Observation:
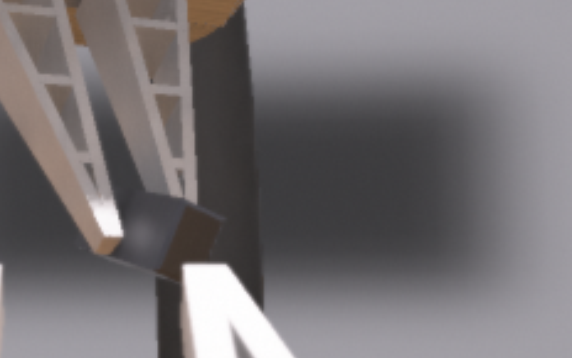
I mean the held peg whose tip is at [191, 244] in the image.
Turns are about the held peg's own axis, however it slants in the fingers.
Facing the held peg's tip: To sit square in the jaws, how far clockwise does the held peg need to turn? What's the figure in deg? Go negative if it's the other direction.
-20
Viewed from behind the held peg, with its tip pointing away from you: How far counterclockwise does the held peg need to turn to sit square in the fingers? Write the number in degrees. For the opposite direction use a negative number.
-20
